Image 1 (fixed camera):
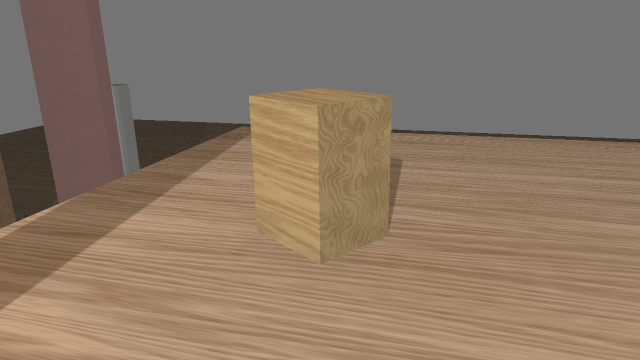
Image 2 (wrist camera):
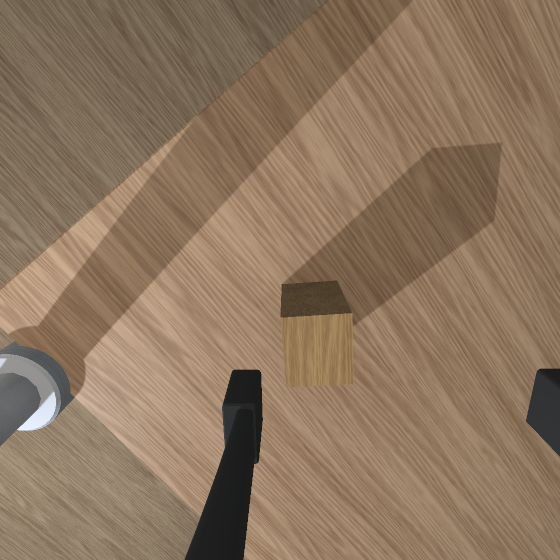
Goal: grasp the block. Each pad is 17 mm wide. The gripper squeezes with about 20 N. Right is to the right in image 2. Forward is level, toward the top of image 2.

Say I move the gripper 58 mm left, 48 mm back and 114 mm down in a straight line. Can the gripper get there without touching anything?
Yes.
